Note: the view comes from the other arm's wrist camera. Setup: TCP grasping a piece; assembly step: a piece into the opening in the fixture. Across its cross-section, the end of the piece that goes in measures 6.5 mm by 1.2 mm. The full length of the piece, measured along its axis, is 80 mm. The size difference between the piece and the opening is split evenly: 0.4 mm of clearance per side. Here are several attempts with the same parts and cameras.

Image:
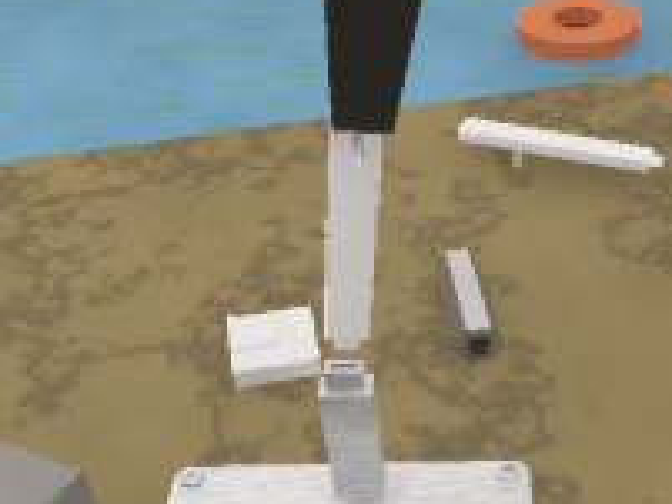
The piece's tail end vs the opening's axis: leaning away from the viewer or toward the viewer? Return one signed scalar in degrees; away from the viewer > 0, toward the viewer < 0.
-2
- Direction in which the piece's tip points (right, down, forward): [-0.10, 0.67, 0.74]

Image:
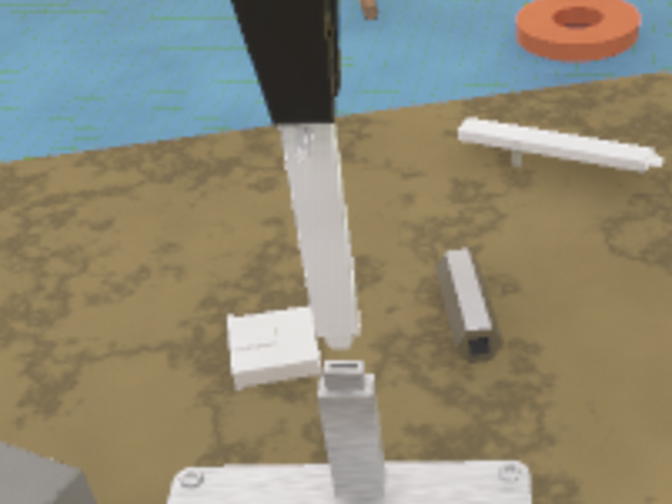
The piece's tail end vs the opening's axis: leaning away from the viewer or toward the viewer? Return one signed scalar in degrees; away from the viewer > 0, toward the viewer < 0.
0
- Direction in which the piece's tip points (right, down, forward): [0.05, 0.68, 0.73]

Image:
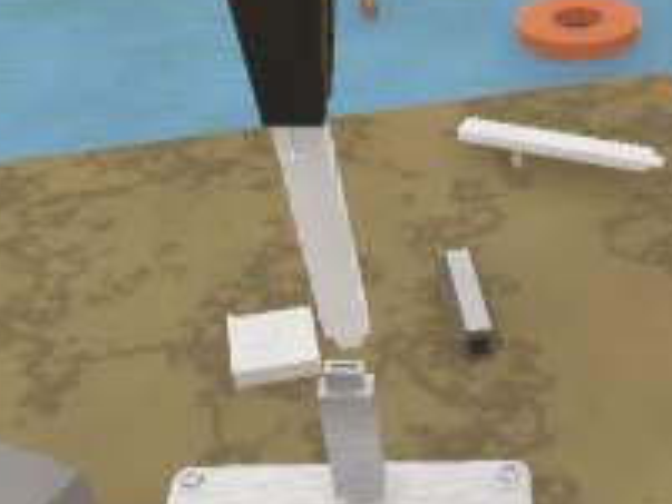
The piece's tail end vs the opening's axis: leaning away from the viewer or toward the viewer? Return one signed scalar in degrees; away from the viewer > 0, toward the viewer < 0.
-1
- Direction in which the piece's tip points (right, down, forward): [0.12, 0.66, 0.74]

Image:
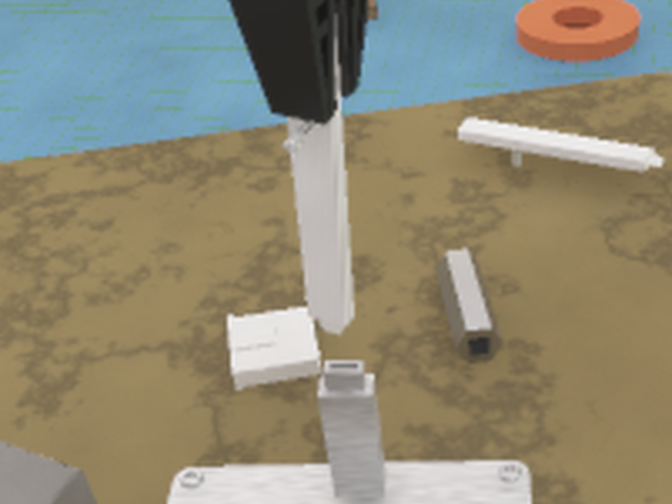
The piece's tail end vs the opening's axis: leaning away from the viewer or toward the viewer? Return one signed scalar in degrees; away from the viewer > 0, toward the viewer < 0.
-3
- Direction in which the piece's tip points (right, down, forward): [-0.01, 0.65, 0.76]

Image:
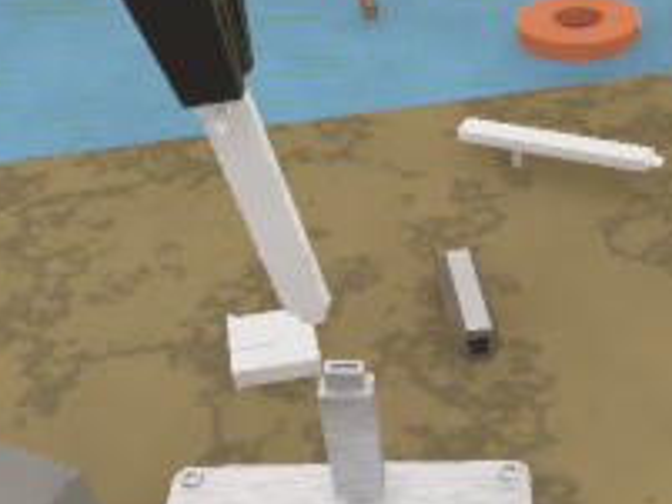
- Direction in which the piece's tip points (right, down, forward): [0.24, 0.65, 0.72]

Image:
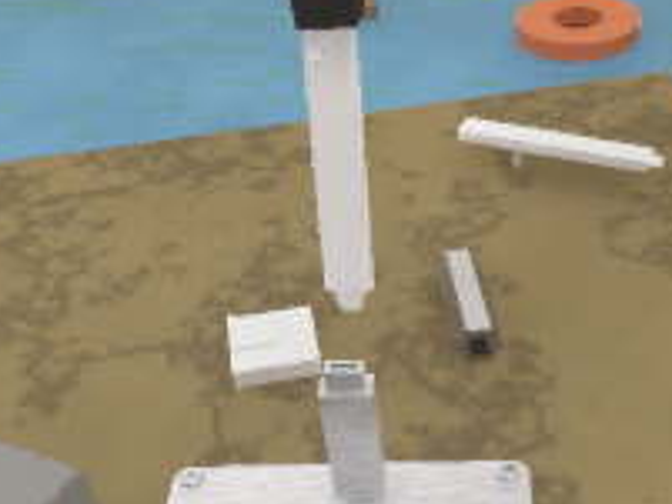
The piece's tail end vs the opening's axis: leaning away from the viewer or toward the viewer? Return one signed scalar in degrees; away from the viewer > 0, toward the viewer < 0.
15
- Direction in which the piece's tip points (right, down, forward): [0.04, 0.85, 0.53]

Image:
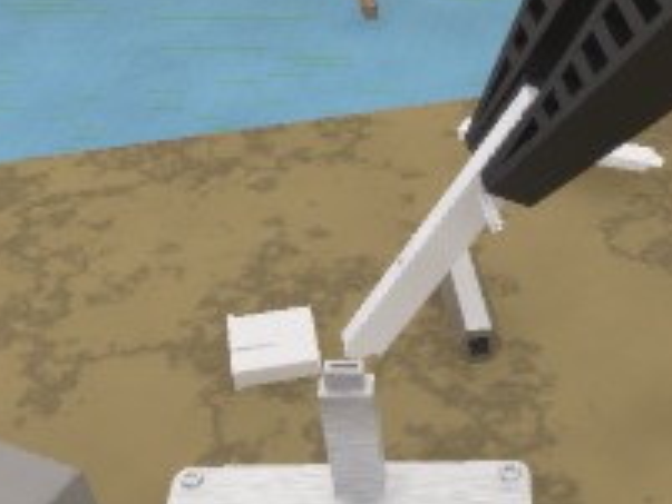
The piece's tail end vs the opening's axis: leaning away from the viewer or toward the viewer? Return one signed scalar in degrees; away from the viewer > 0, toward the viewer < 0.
-10
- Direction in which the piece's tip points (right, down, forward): [-0.52, 0.53, 0.67]
